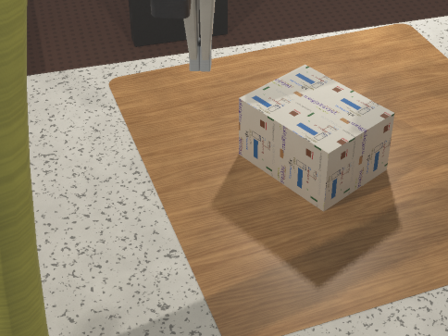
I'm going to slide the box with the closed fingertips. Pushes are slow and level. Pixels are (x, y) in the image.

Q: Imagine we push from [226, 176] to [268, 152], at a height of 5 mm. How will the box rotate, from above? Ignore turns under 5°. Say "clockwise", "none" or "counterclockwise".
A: clockwise
